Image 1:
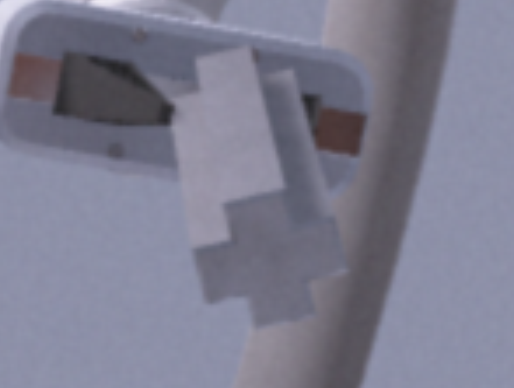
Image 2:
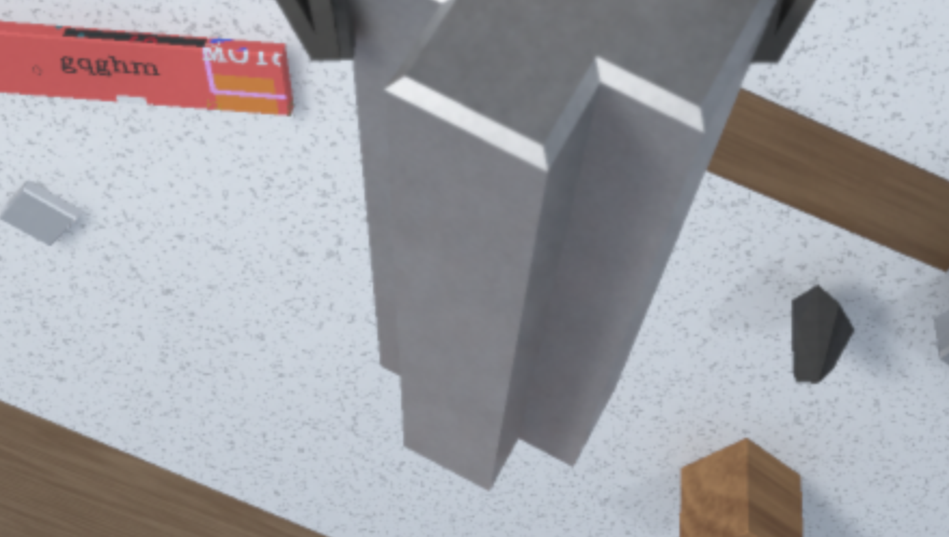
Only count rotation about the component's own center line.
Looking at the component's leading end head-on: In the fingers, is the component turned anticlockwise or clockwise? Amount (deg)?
Anticlockwise, 27°

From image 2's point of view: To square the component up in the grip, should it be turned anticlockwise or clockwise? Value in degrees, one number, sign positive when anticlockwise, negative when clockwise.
27

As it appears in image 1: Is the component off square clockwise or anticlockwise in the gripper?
Anticlockwise

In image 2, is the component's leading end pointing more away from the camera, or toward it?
Away
